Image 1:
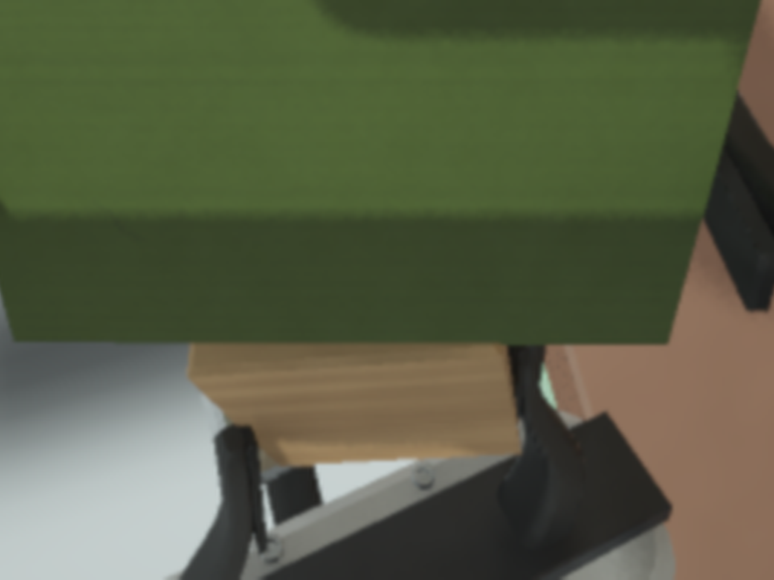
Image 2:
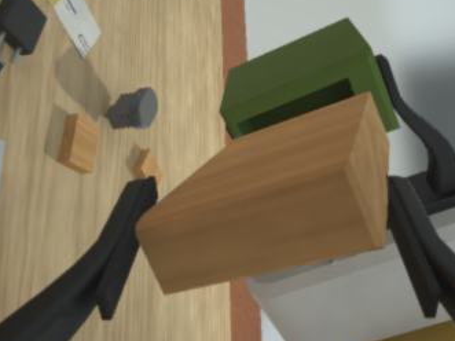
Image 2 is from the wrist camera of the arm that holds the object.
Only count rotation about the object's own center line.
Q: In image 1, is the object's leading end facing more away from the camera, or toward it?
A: Toward
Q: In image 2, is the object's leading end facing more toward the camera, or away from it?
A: Away
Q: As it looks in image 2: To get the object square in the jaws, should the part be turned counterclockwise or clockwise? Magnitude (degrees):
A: Clockwise, 23°
